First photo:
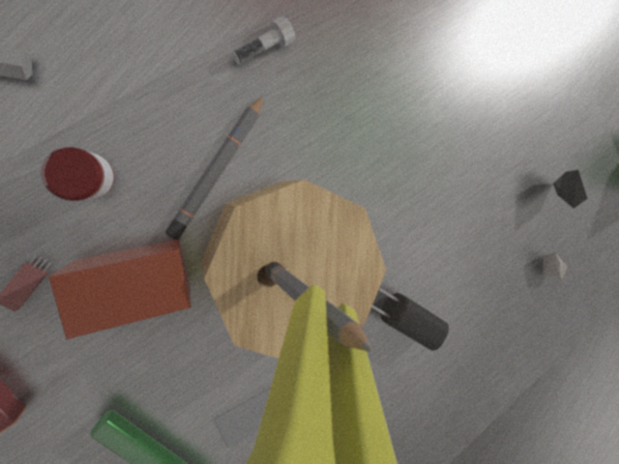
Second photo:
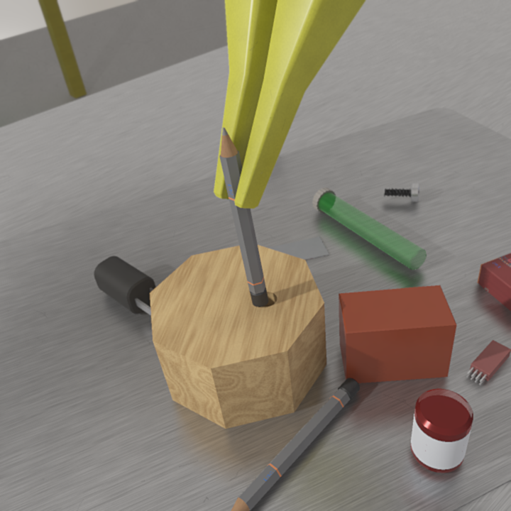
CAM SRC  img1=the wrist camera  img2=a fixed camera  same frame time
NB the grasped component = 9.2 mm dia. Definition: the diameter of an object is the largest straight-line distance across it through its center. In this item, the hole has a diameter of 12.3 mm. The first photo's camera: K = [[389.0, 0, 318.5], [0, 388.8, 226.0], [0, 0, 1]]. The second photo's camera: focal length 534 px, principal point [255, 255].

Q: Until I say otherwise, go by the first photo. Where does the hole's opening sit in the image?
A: [268, 276]
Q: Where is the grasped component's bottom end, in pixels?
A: [273, 269]
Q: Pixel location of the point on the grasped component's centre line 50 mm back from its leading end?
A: [306, 297]
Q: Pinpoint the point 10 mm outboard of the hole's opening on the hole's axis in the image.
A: [272, 280]
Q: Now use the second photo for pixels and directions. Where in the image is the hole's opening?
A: [266, 299]
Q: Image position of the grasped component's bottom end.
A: [260, 302]
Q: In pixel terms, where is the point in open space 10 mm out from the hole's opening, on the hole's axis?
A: [264, 285]
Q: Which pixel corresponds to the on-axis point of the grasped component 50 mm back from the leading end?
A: [244, 227]
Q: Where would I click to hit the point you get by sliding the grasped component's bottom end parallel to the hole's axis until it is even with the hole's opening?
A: [260, 303]
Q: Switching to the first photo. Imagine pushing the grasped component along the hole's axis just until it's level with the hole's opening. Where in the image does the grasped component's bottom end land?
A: [273, 269]
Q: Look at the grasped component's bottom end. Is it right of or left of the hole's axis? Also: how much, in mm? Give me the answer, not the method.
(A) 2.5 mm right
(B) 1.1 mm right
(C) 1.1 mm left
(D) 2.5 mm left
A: A
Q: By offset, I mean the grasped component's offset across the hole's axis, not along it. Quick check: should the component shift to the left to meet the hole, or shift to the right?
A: It should shift to the left.
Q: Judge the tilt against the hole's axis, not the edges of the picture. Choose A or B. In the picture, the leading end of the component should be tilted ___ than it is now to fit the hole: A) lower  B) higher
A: A
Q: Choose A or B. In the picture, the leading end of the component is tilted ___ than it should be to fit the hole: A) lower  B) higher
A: B
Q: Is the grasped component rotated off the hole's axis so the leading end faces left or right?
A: Left
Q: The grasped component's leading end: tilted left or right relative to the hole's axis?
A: Left
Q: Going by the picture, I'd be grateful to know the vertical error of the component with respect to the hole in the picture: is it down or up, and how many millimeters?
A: Up, 3.4 mm
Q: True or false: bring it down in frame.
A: True
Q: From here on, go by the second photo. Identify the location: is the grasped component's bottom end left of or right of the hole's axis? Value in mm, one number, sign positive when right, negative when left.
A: -3.3
